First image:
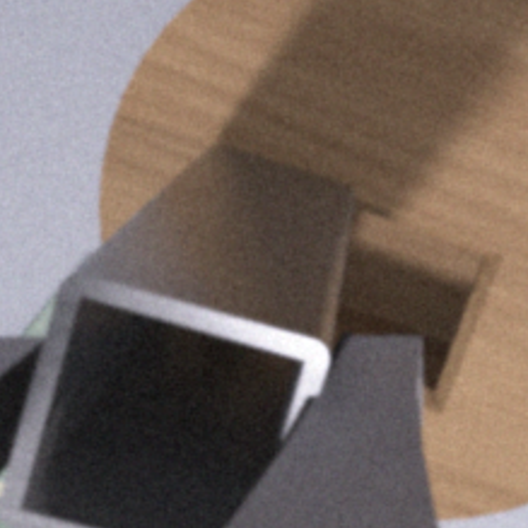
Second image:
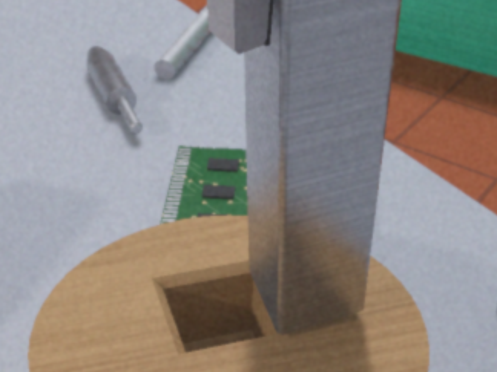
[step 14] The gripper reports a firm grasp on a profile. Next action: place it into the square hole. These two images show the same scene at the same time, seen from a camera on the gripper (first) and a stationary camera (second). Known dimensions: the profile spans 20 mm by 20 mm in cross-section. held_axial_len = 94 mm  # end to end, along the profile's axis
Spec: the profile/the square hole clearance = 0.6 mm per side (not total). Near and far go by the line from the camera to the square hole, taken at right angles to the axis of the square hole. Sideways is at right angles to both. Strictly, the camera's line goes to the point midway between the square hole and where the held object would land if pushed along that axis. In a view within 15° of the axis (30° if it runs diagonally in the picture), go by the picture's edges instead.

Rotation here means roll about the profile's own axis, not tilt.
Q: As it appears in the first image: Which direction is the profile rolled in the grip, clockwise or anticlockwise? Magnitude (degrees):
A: clockwise, 18°
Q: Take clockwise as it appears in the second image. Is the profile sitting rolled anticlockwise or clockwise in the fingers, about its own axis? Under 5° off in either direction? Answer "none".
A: clockwise
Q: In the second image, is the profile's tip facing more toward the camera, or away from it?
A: away
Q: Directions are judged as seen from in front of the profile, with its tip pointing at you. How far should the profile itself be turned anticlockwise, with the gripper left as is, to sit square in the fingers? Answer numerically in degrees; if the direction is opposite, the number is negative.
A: -18
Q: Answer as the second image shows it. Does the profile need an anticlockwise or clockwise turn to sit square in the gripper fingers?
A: anticlockwise
